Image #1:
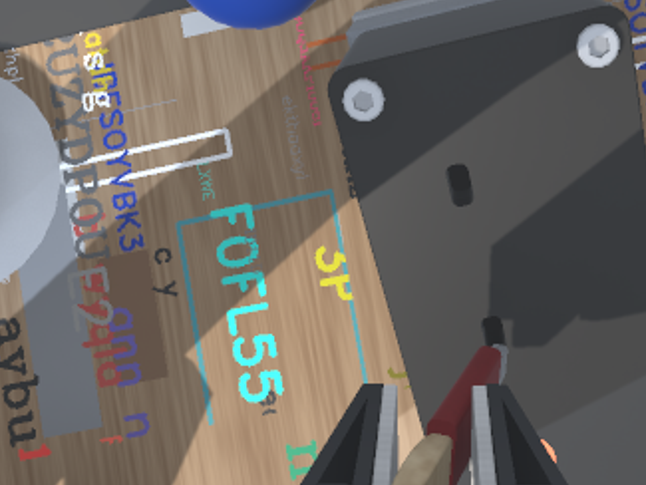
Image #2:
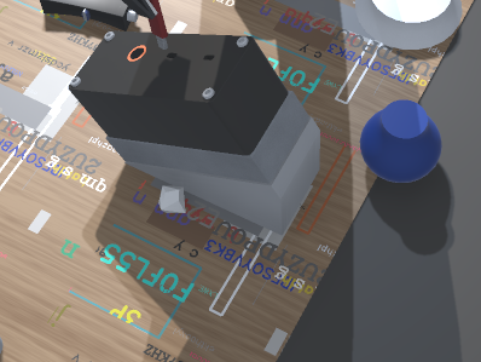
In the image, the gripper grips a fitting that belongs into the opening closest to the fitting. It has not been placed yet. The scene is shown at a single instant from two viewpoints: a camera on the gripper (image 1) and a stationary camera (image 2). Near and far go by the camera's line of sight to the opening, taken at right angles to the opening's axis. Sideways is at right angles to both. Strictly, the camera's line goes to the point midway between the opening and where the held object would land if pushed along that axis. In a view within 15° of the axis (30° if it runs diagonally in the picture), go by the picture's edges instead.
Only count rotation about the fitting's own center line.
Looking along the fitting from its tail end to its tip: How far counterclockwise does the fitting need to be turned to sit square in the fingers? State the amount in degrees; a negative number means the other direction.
3

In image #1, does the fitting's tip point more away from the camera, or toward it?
Away

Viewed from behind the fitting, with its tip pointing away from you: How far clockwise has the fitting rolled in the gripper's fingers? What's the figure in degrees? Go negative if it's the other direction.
3
